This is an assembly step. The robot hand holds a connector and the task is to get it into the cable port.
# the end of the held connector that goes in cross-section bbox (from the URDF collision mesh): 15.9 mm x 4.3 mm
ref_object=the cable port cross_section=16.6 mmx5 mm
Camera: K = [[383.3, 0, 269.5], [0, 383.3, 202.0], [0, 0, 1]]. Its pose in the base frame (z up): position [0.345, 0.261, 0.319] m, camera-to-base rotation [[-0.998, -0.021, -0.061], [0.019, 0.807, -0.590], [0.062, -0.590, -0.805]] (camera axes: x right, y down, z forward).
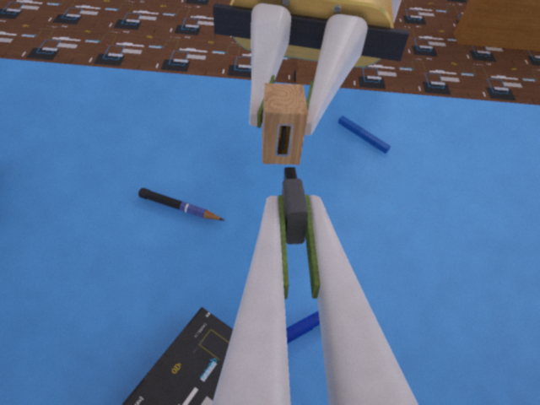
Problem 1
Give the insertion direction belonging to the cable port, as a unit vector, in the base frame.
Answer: [0.00, -0.99, -0.11]
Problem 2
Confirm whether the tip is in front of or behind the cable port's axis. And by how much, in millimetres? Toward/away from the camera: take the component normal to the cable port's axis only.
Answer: 2.9 mm in front
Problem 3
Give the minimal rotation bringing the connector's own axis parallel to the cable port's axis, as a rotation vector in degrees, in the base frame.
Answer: [-3, 0, -3]
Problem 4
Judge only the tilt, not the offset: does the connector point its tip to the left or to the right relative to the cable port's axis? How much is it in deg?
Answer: 3 degrees left
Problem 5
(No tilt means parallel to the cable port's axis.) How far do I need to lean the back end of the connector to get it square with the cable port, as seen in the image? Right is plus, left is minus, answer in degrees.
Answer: -3°
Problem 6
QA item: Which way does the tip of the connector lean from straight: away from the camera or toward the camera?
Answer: The tip leans 2° away from the camera.
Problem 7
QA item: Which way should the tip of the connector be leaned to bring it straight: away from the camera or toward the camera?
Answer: The tip should be leaned 2° toward the camera.
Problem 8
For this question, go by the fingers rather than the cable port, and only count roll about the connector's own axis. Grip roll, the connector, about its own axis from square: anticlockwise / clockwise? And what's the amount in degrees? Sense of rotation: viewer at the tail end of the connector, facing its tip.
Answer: 0 degrees
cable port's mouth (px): (283, 140)
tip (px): (288, 182)
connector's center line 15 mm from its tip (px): (293, 208)
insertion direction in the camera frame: [-0.03, -0.74, 0.67]
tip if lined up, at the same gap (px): (287, 187)
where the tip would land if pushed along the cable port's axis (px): (284, 135)
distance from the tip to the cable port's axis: 3.0 mm
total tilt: 4 degrees
